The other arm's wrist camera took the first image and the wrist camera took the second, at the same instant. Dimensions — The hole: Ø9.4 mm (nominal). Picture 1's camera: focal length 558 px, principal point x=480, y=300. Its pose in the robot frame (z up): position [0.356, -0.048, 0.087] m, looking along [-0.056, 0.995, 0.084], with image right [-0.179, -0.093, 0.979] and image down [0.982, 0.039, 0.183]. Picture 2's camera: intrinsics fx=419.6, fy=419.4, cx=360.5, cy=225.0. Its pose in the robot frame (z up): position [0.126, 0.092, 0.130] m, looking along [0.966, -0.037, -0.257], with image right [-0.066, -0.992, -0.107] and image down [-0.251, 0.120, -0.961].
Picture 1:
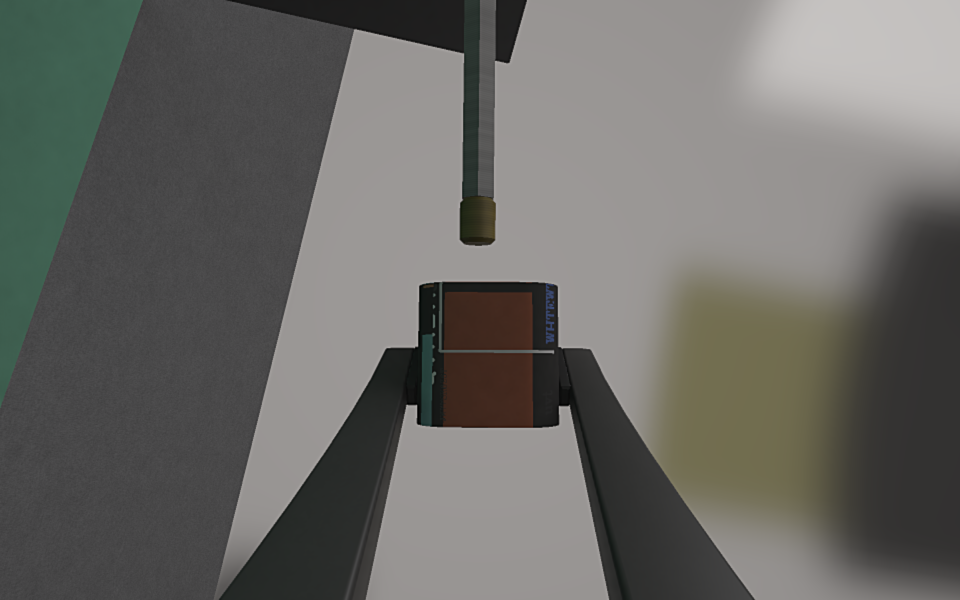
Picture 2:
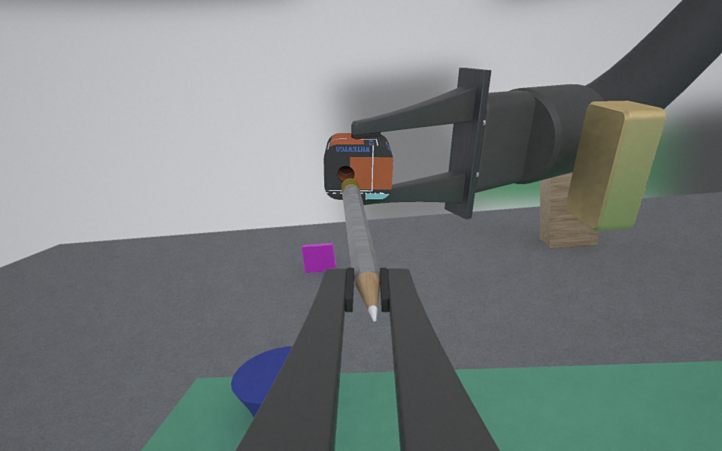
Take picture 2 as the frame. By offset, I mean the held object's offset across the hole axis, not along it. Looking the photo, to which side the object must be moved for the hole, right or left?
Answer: Left

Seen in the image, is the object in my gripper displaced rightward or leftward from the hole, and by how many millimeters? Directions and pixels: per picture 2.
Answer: Rightward, 2.5 mm

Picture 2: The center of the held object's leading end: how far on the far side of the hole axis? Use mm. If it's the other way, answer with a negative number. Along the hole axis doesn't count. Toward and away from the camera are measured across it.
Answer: 2.1

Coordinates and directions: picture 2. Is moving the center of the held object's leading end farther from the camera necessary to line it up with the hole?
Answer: No

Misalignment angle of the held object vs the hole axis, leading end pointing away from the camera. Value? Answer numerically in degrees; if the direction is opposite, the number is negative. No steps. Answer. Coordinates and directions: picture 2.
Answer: 1

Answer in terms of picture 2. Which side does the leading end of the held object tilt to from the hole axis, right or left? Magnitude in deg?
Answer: Left, 4°

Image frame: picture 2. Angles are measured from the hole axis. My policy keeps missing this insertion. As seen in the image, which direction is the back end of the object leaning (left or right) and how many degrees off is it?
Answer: Right, 4 degrees
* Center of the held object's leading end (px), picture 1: x=477, y=243
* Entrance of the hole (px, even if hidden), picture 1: x=486, y=295
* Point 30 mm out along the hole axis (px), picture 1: x=486, y=177
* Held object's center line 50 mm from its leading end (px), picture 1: x=479, y=43
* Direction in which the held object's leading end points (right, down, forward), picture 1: [-0.01, 1.00, -0.04]
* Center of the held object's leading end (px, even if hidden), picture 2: x=350, y=186
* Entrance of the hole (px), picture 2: x=345, y=174
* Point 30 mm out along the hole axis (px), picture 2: x=344, y=194
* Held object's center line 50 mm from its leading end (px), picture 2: x=357, y=227
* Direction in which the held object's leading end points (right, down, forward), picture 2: [-0.08, -0.41, 0.91]
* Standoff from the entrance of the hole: 12.5 mm
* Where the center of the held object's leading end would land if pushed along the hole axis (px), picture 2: x=350, y=178
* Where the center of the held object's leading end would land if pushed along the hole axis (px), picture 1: x=477, y=294

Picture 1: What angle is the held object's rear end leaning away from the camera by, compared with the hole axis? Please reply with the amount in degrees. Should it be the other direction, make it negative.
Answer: -4
